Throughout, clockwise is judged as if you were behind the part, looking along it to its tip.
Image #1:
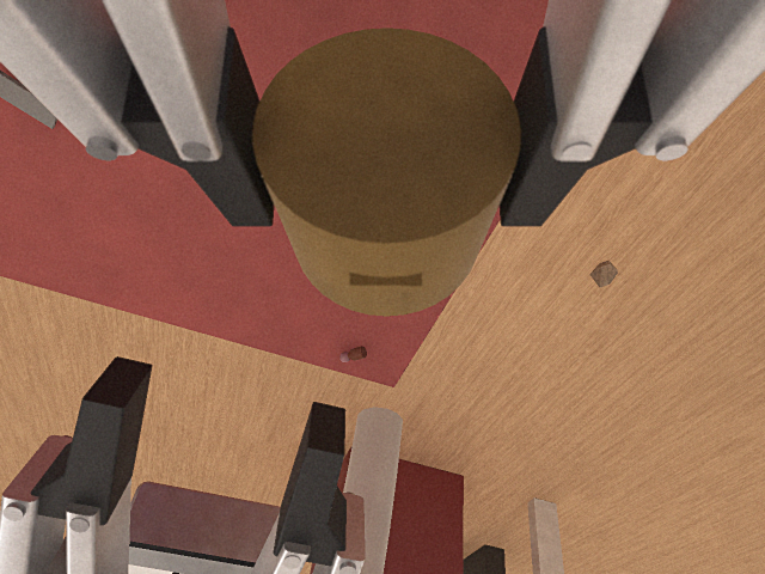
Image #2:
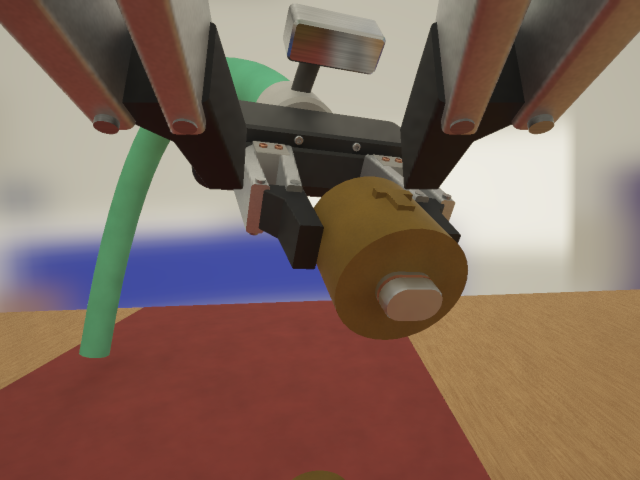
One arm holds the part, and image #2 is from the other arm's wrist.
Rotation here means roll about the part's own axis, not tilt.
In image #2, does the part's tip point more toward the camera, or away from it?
toward
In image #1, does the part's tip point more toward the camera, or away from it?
away
